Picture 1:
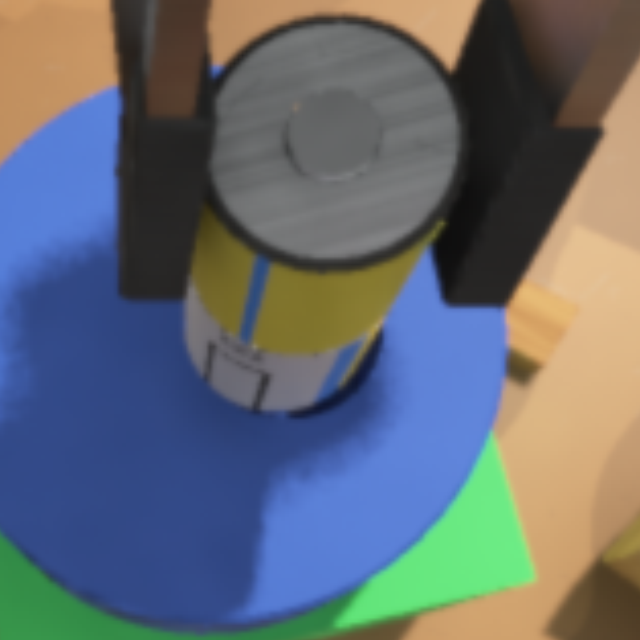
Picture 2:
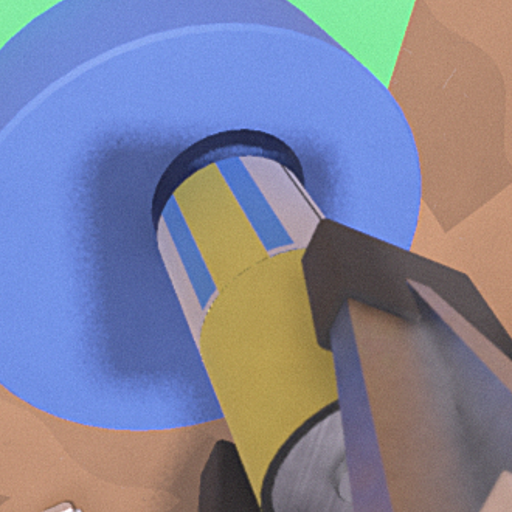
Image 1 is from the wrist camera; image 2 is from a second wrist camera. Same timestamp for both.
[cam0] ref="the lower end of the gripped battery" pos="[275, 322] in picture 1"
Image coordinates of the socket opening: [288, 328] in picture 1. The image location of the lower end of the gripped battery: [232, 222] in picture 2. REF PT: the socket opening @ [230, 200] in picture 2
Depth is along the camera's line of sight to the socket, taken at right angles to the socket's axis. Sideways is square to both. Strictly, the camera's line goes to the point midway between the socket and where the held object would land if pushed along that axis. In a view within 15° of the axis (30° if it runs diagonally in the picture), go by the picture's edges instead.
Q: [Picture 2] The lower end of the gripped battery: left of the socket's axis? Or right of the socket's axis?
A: Left

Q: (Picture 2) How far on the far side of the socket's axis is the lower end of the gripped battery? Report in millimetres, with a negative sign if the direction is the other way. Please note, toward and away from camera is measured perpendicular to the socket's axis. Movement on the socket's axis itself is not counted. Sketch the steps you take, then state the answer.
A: Picture 2: tip at [232, 222], socket at [230, 200]
Picture 1: tip at [275, 322], socket at [288, 328]
Let g be the gap along the axis, d the offset away from picture 2's camera, and s the offset to the right in picture 2
s ≈ -1.4 mm
In picture 2 it looks 3.5 mm out along the axis: 0.61 g + 0.79 d + 0.01 s = 3.5
In picture 1 it looks 0.2 mm out along the axis: 0.35 g - 0.87 d - 0.35 s = 0.2
Solving: g = 3.5 mm, d = 1.7 mm
Answer: 1.7
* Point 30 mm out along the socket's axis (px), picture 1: [318, 239]
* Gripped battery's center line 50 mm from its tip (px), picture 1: [331, 139]
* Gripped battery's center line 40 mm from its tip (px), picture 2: [332, 402]
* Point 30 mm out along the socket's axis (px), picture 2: [295, 316]
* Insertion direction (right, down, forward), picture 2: [-0.31, -0.45, 0.83]
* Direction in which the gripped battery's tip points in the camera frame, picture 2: [-0.32, -0.45, 0.83]
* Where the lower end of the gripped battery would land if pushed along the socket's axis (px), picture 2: [226, 211]
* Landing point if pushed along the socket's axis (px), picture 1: [273, 331]

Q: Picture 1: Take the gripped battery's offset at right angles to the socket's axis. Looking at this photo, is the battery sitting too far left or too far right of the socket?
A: It's sitting too far left.

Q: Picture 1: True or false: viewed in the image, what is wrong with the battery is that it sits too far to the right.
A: False

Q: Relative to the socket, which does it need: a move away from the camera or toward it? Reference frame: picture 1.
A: away

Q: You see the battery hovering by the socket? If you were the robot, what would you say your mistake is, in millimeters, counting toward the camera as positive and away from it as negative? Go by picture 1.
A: +1.1 mm
